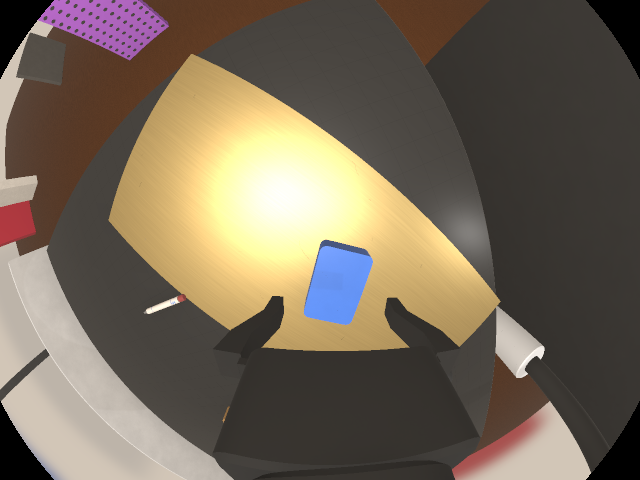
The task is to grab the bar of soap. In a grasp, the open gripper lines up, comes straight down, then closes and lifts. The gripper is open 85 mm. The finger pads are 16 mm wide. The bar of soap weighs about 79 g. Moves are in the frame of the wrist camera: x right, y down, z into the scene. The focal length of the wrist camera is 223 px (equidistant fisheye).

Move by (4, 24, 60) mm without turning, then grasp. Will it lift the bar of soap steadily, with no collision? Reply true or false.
true
